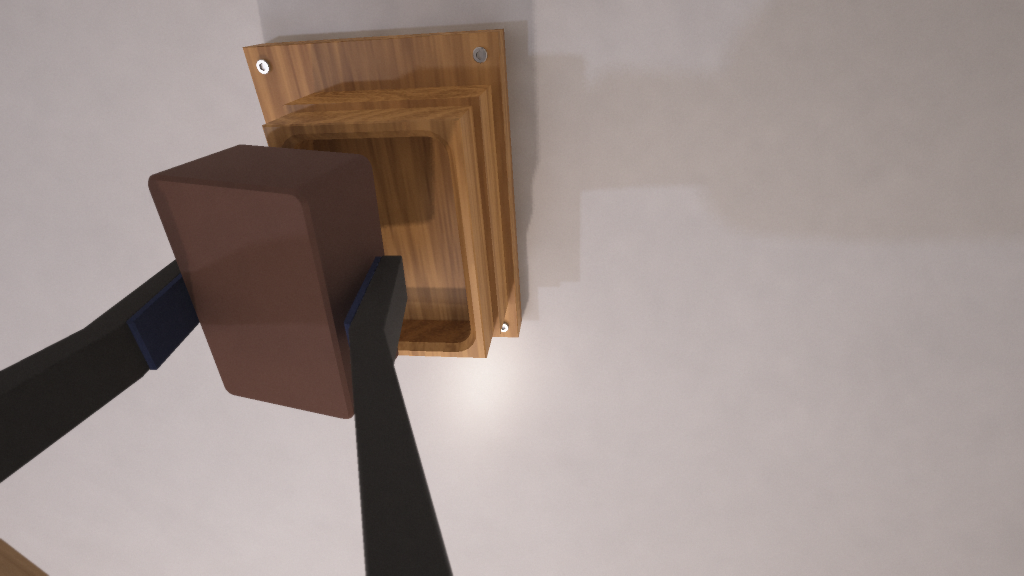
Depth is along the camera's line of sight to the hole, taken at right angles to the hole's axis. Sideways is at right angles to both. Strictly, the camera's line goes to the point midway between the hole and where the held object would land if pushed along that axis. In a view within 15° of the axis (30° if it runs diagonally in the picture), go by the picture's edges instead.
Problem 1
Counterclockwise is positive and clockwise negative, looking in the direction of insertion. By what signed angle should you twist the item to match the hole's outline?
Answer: +3.6°
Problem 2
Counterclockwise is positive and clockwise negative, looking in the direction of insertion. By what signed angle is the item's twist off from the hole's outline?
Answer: -3.6°
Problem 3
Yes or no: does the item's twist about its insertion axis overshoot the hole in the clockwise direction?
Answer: Yes
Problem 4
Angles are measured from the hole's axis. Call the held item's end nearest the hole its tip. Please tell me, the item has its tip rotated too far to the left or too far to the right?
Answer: Too far to the right.
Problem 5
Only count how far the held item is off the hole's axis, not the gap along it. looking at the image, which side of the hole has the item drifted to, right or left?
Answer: left
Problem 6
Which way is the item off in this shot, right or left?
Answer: It's off to the left.
